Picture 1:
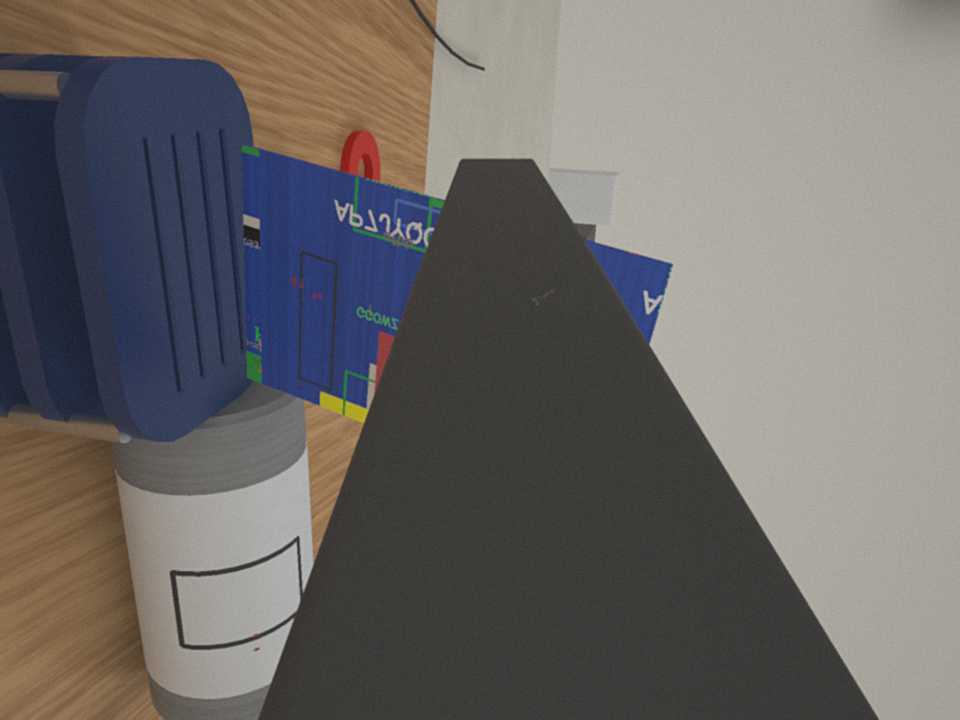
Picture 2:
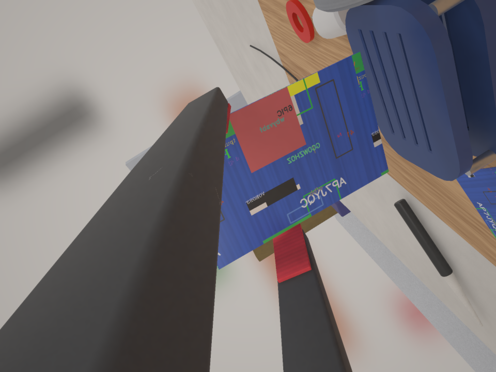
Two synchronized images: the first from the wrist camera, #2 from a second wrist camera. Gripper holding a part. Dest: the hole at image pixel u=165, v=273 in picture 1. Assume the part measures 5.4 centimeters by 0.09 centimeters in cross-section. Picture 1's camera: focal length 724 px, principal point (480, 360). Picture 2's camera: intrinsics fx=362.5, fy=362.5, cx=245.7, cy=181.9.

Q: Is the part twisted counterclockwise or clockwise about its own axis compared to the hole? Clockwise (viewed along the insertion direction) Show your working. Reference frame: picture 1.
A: Across its tip, its midline runs from (242, 151) to (247, 371)
Matched to the hole, that would run from (251, 149) to (239, 376)
So it's rolled about 6° counterclockwise
Answer: counterclockwise
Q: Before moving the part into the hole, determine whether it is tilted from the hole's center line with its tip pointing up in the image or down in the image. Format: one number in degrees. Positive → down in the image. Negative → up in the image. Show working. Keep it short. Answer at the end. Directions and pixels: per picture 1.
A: Tip at (245, 270)
30 mm back along its center line: (366, 311)
If it were straight, that would be at (376, 283)
The difference has a component of 28.9 px down in the image
At about 4.9 px/mm, that's 28.9 / 4.9 = 5.9 mm
Its rear end leans asin(5.9 / 30) = 11° that way, so its tip points up in the image
Answer: -11
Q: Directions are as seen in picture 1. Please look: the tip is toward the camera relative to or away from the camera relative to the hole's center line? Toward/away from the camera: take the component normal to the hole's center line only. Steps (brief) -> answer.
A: Picture 1: tip at (245, 270), hole at (165, 273)
Picture 2: tip at (375, 115), hole at (415, 98)
Let g be the gap along the axis, d the offset away from picture 1's camera, and s the offset downward in picture 1
s ≈ -2.2 mm
In picture 1 it looks 15.7 mm out along the axis: 0.8 g + 0.59 d = 15.7
In picture 2 it looks -3.0 mm across the axis (down is positive): -0.77 d - 0.64 s = -3.0
Solving: g = 15.4 mm, d = 5.7 mm
Answer: away
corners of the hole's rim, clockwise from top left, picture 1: (144, 142), (150, 142), (182, 386), (178, 389)
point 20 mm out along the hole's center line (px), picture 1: (250, 281)
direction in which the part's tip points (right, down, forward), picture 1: [-0.91, -0.31, 0.28]
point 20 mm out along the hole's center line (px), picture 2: (373, 125)
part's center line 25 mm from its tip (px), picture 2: (325, 141)
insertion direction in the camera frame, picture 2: [0.85, -0.53, 0.00]
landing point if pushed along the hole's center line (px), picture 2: (405, 96)
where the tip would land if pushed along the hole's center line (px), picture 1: (183, 264)
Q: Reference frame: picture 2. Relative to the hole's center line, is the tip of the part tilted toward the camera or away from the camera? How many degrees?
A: 12 degrees away
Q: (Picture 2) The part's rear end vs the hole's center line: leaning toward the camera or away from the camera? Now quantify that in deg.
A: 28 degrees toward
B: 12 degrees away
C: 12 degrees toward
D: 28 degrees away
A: C
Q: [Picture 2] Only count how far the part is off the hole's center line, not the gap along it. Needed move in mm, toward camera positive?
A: 5.5 mm
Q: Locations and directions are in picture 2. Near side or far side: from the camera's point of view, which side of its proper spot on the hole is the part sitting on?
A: Far side
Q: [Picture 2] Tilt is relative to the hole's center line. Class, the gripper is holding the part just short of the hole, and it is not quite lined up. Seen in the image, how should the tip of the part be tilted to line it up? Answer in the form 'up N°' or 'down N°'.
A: up 4°
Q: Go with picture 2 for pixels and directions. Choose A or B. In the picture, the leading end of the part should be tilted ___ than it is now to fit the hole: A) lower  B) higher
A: B
